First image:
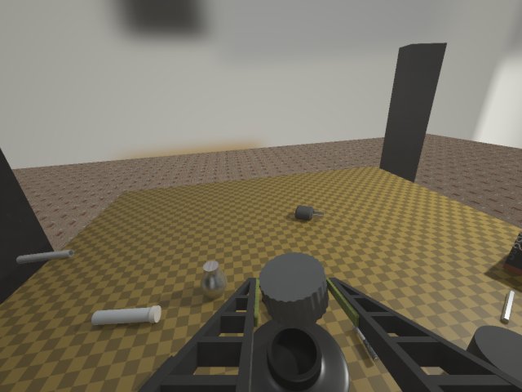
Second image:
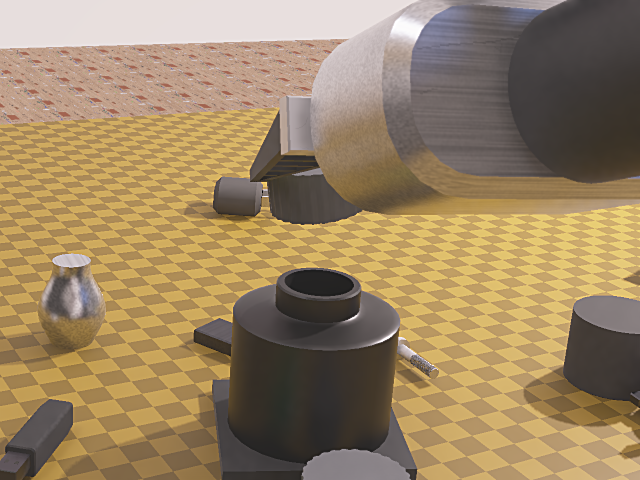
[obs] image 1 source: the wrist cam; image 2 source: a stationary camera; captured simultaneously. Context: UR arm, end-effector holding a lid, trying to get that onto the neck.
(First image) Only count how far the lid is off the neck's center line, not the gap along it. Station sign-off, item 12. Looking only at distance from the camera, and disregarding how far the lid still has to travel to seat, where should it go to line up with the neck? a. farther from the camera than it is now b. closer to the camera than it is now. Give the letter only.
b
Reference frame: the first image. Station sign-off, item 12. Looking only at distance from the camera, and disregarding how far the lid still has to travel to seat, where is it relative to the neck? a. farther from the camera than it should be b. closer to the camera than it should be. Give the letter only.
a
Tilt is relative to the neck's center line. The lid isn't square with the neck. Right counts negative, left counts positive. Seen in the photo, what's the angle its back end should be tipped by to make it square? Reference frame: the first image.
-10.1°
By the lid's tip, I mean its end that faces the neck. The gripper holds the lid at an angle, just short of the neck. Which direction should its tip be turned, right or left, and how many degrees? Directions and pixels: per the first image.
Left, 10.1 degrees
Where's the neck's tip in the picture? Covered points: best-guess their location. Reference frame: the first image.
(293, 349)
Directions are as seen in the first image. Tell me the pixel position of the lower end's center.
(296, 298)
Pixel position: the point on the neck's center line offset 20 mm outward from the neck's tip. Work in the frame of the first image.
(294, 325)
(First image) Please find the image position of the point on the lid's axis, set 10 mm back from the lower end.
(293, 285)
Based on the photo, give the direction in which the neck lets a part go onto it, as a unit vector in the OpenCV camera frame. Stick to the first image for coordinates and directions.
[0.05, 0.91, 0.40]
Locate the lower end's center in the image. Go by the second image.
(319, 205)
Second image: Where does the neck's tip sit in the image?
(319, 282)
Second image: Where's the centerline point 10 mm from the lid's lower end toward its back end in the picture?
(316, 180)
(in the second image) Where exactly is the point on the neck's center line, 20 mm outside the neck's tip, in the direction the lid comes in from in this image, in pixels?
(323, 230)
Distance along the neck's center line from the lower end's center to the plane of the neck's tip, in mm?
25 mm
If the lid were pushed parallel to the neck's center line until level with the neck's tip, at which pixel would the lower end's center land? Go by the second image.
(314, 269)
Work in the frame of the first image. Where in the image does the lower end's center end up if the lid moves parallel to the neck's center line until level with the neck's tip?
(295, 328)
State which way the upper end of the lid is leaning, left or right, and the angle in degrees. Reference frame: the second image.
Left, 9.6 degrees
